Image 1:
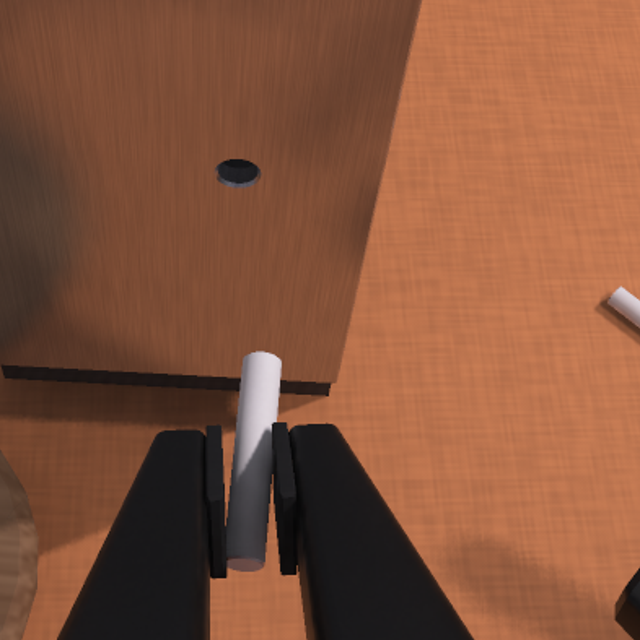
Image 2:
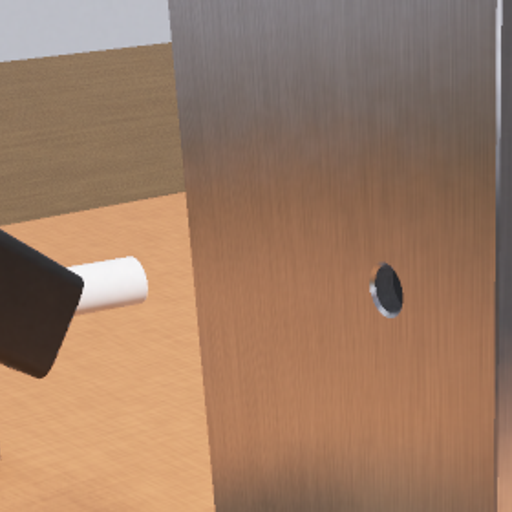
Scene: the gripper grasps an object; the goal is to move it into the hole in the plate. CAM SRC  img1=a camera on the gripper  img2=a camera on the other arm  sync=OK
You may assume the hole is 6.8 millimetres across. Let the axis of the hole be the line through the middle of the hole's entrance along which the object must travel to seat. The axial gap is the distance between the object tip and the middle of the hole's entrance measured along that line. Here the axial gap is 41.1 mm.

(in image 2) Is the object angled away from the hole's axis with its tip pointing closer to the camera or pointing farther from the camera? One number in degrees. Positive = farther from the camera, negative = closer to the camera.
-2.4
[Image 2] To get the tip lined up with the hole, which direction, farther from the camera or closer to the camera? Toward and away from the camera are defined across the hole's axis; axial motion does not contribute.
Farther
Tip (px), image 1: [262, 360]
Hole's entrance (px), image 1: [237, 173]
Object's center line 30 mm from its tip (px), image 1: [243, 558]
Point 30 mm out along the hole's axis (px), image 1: [228, 327]
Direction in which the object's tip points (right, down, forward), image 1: [0.08, -0.87, 0.49]
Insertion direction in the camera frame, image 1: [0.04, -0.87, 0.49]
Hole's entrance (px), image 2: [386, 290]
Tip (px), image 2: [137, 279]
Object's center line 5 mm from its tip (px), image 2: [99, 286]
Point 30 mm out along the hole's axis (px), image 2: [202, 331]
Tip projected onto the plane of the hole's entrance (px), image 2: [406, 226]
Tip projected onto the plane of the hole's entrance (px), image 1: [271, 137]
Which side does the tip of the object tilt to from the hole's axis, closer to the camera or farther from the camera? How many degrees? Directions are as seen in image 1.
Farther, 0.1°
